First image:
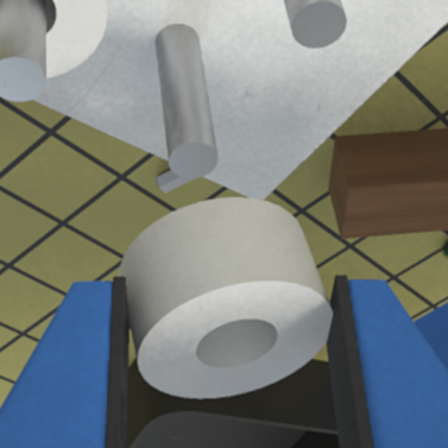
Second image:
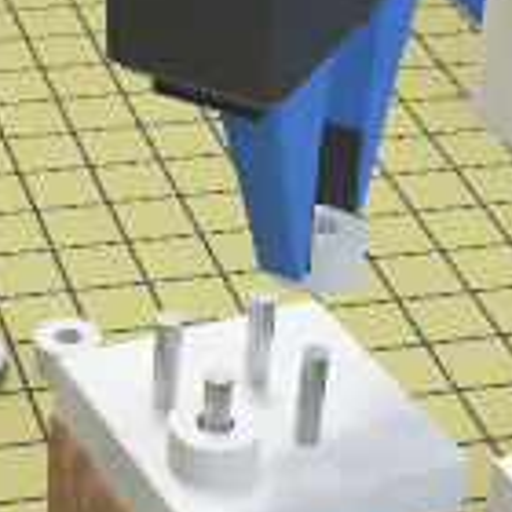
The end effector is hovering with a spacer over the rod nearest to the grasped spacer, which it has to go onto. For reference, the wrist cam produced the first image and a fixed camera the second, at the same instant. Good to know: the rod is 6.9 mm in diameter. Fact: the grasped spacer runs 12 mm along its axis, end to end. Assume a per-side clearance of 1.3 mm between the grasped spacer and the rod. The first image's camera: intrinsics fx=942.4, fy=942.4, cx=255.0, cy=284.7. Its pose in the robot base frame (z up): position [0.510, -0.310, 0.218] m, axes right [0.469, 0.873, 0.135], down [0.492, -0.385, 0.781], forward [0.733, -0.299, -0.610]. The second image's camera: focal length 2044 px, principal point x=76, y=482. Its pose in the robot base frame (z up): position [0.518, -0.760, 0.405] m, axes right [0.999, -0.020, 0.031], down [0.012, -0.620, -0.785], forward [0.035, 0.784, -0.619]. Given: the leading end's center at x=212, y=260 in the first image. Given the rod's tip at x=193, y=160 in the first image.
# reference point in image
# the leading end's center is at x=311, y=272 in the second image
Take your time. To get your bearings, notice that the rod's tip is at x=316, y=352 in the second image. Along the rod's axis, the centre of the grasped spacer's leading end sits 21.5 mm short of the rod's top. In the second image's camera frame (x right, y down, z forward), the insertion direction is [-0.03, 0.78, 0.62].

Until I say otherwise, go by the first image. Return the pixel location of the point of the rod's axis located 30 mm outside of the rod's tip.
x=217, y=336
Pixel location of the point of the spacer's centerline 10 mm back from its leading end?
x=232, y=326
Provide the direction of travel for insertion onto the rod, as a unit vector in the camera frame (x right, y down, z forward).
[-0.13, -0.78, 0.61]
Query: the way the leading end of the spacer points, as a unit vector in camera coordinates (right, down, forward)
[-0.25, -0.78, 0.57]
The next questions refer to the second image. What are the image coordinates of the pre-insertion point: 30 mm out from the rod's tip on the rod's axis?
x=329, y=246
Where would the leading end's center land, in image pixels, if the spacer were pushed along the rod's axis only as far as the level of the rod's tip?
x=302, y=346
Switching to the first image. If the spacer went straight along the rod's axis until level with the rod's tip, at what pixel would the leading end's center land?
x=195, y=139
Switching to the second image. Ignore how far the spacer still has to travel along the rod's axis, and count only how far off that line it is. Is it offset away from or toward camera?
Away
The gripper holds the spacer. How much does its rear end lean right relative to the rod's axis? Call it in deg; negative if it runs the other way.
4
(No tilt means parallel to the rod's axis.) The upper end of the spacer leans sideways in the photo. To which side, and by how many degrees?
Right, 4°
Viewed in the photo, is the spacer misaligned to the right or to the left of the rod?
Left
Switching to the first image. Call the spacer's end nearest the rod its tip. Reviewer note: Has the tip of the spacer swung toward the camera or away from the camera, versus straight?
The tip has swung 2° toward the camera.
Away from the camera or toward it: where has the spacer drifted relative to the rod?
Toward it
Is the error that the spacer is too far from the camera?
No
